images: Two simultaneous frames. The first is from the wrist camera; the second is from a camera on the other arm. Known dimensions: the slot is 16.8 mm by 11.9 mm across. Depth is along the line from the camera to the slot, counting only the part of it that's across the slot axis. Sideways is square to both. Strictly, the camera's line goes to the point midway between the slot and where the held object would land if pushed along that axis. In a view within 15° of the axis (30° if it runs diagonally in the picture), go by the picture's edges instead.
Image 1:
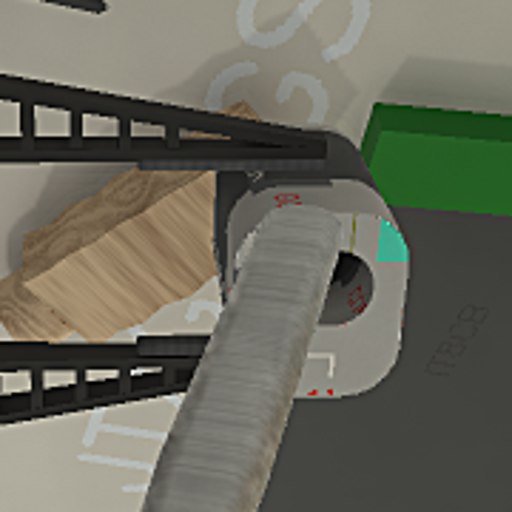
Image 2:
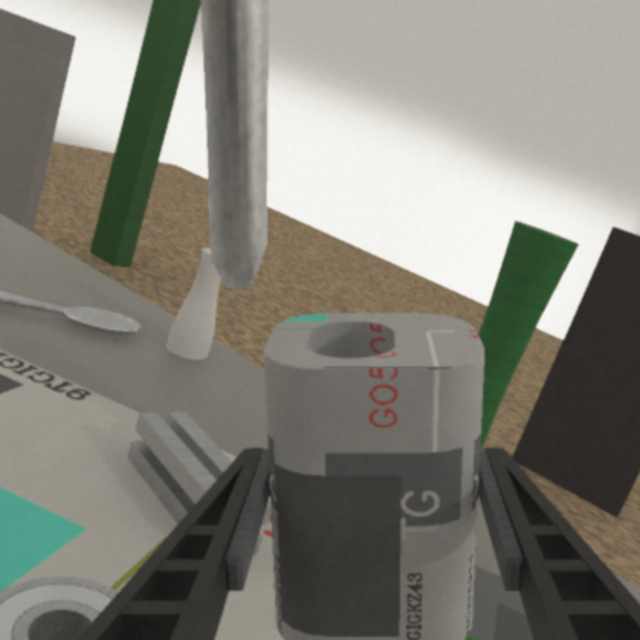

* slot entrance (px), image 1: (316, 288)
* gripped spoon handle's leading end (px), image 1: (306, 218)
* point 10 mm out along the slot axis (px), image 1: (325, 317)
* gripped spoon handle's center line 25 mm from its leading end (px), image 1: (273, 307)
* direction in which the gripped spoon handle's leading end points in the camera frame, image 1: [0.26, -0.56, 0.79]
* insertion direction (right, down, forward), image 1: [-0.02, -0.50, 0.86]
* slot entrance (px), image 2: (351, 338)
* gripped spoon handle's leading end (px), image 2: (240, 276)
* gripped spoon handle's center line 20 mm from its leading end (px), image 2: (238, 125)
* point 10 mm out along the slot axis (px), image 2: (351, 267)
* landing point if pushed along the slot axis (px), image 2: (244, 346)
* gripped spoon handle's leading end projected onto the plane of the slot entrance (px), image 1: (298, 194)
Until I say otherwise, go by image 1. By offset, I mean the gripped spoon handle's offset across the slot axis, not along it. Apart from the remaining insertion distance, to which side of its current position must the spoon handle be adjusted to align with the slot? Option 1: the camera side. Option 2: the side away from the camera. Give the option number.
2
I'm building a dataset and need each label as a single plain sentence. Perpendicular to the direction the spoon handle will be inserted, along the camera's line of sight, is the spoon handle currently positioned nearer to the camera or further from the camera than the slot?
It is positioned nearer to the camera.
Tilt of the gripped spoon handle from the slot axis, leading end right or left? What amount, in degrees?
17 degrees right
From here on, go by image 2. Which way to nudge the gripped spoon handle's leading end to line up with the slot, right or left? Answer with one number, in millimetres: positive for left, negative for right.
-14.6
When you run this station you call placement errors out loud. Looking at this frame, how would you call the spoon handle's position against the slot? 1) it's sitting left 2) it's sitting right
1
